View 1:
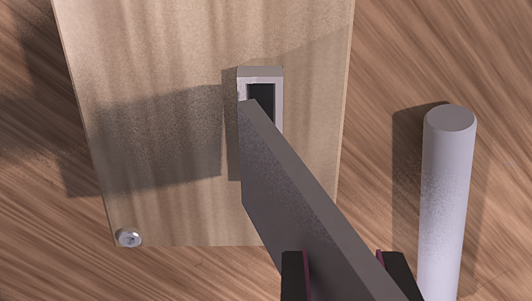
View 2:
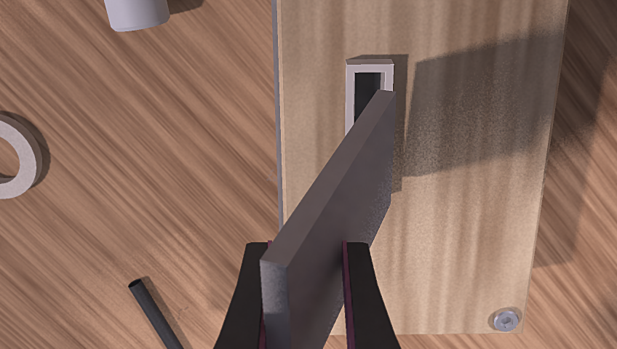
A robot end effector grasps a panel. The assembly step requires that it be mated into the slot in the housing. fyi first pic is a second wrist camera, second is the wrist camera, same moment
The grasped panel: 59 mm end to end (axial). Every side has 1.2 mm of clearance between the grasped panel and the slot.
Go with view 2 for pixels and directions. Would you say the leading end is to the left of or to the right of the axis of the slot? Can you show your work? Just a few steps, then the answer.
Leading end at (384, 148), slot at (368, 137)
Gap along the axis ≈ 5.9 mm
Pushed straight in, it lands at (381, 138)
Its miss has a component of 12.5 px right
Scale that way ≈ 4.67 px/mm
Offset = 12.5 / 4.67 = 2.7 mm
So: Right

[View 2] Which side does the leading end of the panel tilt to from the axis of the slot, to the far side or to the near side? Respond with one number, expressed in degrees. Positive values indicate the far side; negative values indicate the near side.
-1

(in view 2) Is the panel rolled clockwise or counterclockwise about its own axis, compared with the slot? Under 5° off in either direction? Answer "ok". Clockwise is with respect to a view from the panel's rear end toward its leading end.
ok

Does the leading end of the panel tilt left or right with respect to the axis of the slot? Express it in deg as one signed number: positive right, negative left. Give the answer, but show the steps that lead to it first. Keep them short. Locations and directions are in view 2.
Leading end at (384, 148)
50 mm back along its center line: (300, 299)
If it were straight, that would be at (423, 279)
The difference has a component of 125.5 px left
At about 7.05 px/mm, that's 125.5 / 7.05 = 17.8 mm
Its rear end leans asin(17.8 / 50) = 21° that way, so its leading end points right
So: +21

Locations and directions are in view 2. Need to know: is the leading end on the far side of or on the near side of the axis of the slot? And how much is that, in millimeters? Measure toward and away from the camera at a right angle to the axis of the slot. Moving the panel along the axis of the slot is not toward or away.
1.1 mm to the far side

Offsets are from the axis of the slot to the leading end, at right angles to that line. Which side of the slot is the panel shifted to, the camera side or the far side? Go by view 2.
The far side, 1.1 mm.
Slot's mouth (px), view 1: (260, 137)
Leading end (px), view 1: (247, 153)
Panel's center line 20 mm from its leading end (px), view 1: (281, 206)
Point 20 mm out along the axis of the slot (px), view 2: (377, 173)
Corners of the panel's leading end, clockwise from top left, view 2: (378, 89), (396, 91), (390, 203), (374, 200)
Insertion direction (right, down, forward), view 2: [0.00, -0.40, 0.92]
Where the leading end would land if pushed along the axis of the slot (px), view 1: (248, 136)

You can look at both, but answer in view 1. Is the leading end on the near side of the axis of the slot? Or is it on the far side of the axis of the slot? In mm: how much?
0.3 mm to the near side
